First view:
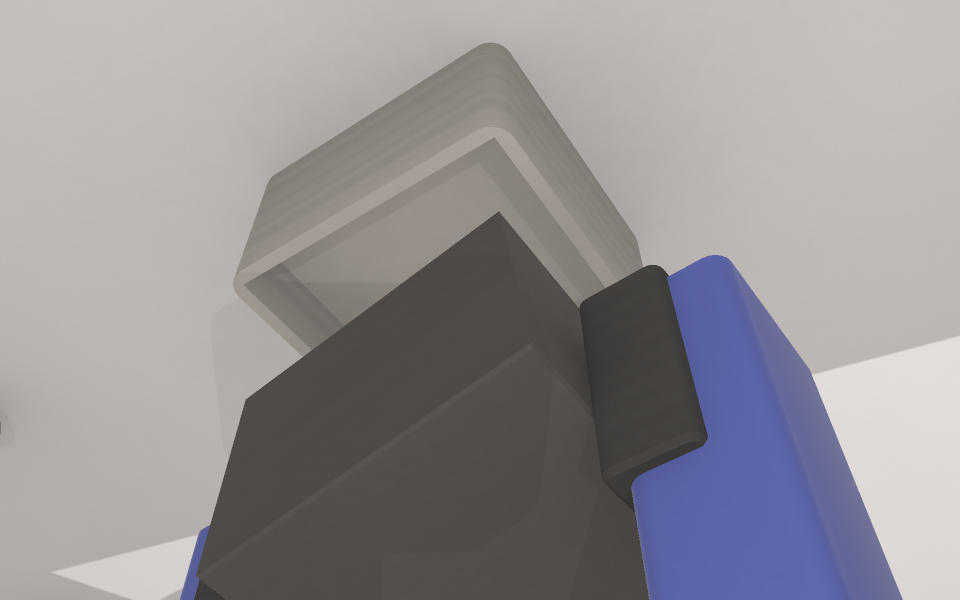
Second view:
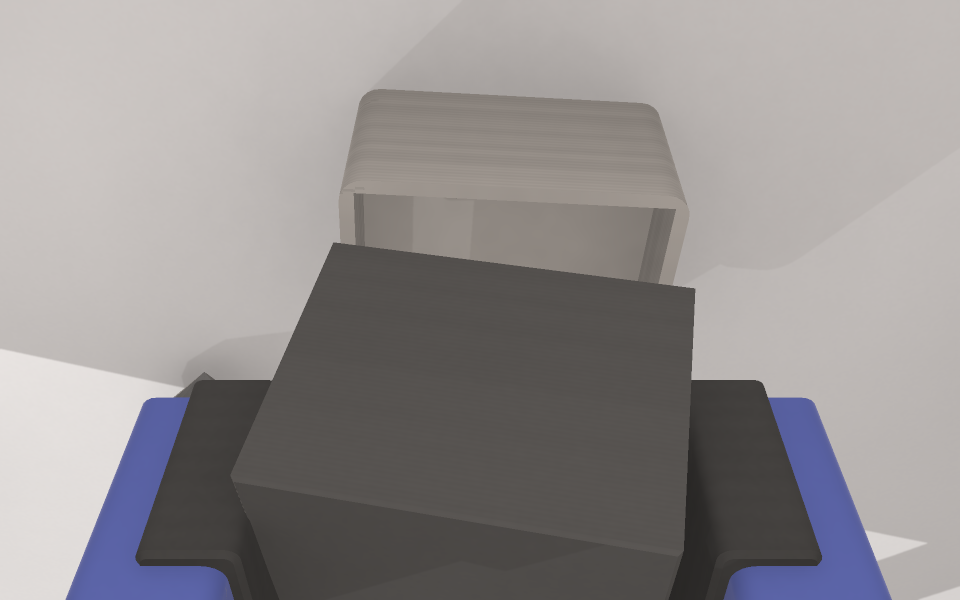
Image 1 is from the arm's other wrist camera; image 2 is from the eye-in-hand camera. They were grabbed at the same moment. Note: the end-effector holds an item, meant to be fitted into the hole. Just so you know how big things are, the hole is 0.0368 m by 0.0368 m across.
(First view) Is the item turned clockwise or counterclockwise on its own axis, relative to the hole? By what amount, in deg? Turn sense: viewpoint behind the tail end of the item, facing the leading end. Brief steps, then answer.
Across its leading end, its midline runs from (351, 493) to (594, 326)
Matched to the hole, that would run from (345, 487) to (599, 332)
So it's rolled about 3° counterclockwise
So: 3° counterclockwise

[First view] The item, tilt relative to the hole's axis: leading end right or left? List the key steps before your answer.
Leading end at (468, 412)
20 mm back along its center line: (481, 528)
If it were straight, that would be at (465, 558)
The difference has a component of 14.4 px right
At about 10.18 px/mm, that's 14.4 / 10.18 = 1.4 mm
Its tail end leans asin(1.4 / 20) = 4° that way, so its leading end points left
So: Left

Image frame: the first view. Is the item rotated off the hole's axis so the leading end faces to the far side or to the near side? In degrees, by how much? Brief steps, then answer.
If it were straight, the item would be seen about 46° from end-on
It's seen about 34° from end-on
Its tail end leans 46 - 34 = 12° to the near side, so its leading end points to the far side
So: 12° to the far side

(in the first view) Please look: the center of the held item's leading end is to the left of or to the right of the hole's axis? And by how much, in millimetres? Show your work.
Leading end at (468, 412), hole at (452, 317)
Gap along the axis ≈ 13.6 mm
Pushed straight in, it lands at (469, 336)
Its miss has a component of 18.4 px right
Scale that way ≈ 7.87 px/mm
Offset = 18.4 / 7.87 = 2.3 mm
So: 2.3 mm right

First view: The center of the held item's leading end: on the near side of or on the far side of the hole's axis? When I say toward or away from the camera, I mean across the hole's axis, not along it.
Far side
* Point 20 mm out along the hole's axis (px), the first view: (446, 435)
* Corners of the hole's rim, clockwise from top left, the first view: (243, 284), (494, 137), (649, 347), (420, 452)
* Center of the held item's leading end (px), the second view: (507, 376)
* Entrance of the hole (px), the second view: (503, 322)
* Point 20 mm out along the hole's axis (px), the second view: (507, 442)
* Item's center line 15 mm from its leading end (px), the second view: (482, 490)
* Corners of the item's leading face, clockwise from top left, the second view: (334, 239), (695, 285), (648, 486), (370, 442)
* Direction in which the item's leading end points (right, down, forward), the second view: [0.19, -0.72, 0.67]
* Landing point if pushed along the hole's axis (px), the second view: (505, 299)
